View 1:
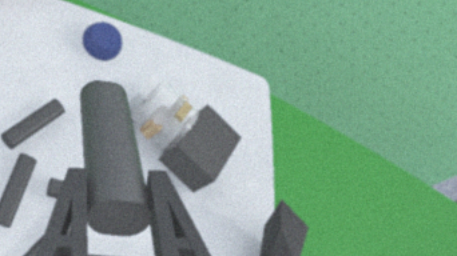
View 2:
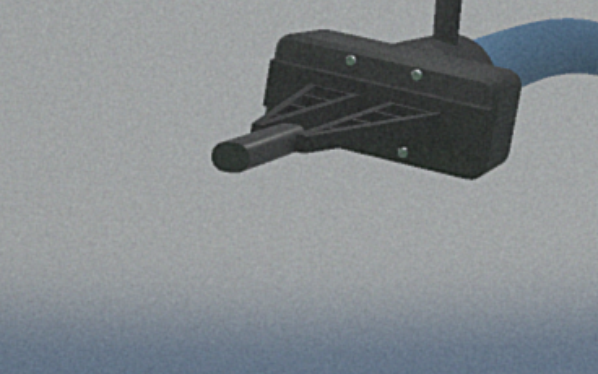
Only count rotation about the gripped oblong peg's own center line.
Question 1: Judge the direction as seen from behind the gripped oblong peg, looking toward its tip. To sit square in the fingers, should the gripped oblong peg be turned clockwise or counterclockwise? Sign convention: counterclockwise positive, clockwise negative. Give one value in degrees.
7
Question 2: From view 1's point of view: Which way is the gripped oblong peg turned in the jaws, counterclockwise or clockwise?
clockwise
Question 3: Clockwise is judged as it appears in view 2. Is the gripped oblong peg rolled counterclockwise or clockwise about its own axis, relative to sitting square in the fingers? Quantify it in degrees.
counterclockwise, 7 degrees
